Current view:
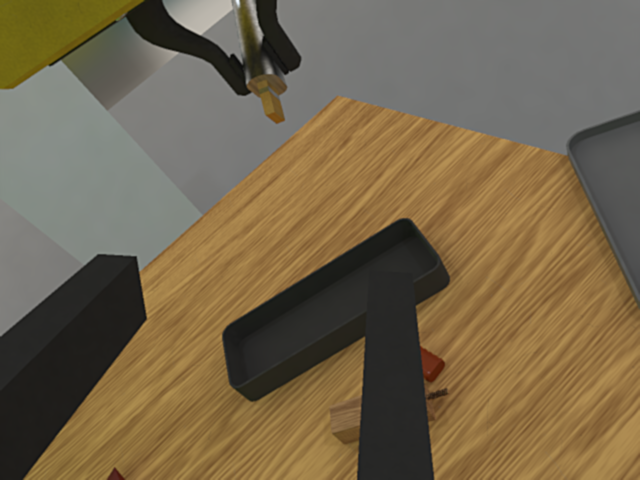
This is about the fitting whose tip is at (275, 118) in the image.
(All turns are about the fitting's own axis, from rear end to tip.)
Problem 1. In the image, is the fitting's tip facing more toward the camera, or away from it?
Toward
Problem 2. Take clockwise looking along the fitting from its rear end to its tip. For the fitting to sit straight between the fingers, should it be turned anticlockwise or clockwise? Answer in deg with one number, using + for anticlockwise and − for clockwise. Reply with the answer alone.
-7
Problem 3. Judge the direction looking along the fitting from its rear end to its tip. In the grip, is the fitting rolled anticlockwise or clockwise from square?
Anticlockwise
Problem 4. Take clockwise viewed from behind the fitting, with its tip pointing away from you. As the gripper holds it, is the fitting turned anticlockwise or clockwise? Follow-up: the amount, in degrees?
7° anticlockwise
